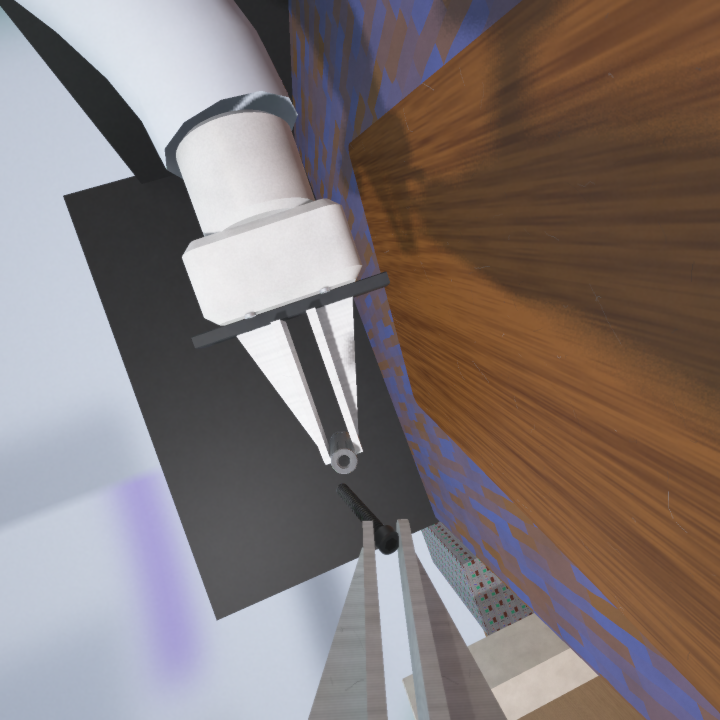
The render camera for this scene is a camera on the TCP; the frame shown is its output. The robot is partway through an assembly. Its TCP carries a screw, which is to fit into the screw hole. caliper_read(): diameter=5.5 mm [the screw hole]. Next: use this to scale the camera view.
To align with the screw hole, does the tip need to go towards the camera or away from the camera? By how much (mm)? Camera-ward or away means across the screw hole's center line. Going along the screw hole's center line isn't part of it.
0.6 mm towards
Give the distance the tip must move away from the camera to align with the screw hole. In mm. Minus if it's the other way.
-0.6
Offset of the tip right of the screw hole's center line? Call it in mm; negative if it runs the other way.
-2.6
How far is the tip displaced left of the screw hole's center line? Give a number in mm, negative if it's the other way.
2.6
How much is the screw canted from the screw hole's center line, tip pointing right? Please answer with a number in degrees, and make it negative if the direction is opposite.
-20
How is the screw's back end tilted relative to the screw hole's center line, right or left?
right
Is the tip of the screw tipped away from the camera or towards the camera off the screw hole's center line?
towards
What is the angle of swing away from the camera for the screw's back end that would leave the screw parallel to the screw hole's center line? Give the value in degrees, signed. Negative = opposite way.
-7
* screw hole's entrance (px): (344, 461)
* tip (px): (341, 488)
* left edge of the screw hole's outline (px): (338, 462)
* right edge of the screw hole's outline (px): (350, 460)
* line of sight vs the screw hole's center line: 21 deg
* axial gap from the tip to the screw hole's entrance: 27.1 mm
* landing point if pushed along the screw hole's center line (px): (338, 463)
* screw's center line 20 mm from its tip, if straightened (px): (344, 513)
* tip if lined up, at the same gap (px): (348, 486)
